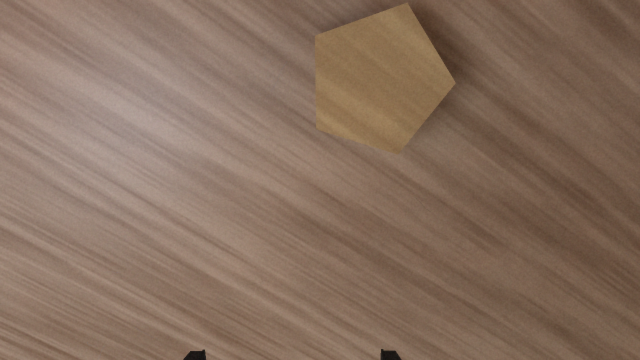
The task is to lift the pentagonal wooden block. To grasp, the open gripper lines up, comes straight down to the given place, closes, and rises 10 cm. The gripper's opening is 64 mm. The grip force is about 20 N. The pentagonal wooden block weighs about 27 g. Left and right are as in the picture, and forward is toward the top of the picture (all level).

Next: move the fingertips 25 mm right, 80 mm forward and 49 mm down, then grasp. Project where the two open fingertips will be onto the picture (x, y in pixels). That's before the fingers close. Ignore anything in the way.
(278, 117) and (431, 116)

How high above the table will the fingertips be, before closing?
10 mm

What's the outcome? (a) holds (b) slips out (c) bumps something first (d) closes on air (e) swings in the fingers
a

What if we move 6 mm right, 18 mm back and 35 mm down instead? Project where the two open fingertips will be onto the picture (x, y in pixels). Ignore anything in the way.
(244, 330) and (380, 330)
